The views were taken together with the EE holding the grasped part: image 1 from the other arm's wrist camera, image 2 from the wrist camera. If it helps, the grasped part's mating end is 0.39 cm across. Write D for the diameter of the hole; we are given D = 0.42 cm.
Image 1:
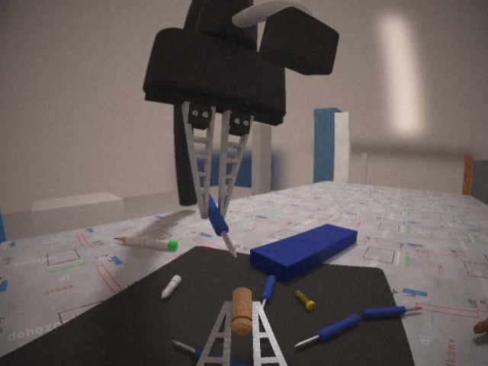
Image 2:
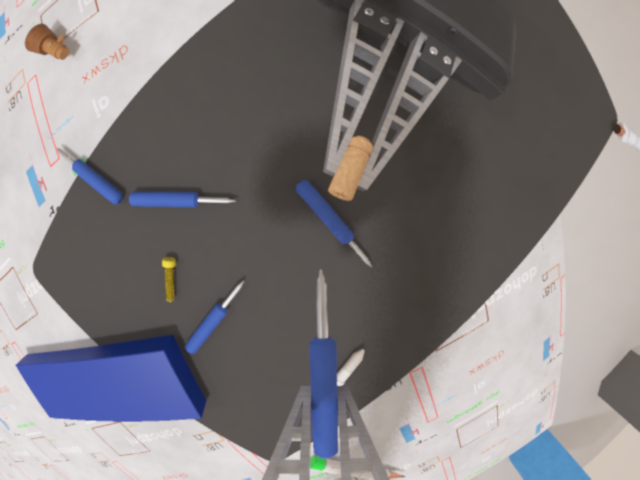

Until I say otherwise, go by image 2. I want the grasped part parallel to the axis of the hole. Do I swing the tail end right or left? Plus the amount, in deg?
left, 24°
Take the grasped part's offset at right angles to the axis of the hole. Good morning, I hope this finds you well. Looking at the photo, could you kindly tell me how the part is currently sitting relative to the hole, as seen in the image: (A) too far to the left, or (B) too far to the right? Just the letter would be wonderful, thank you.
B
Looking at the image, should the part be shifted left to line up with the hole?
Yes
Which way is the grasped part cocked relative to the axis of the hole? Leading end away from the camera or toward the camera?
away
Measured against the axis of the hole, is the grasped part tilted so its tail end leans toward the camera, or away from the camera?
toward
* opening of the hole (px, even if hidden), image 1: [242, 292]
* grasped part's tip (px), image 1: [236, 257]
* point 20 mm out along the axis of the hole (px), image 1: [242, 267]
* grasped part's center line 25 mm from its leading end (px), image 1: [222, 232]
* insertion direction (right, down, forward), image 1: [0.00, 0.38, -0.92]
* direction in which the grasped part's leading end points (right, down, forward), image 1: [0.39, 0.48, -0.79]
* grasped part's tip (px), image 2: [320, 269]
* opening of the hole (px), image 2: [339, 195]
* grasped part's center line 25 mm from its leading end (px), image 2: [322, 339]
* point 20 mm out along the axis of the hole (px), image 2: [318, 246]
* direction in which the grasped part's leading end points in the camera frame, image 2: [-0.03, -0.99, 0.11]
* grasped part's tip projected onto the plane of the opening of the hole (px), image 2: [349, 199]
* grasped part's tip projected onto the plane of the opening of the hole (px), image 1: [234, 291]
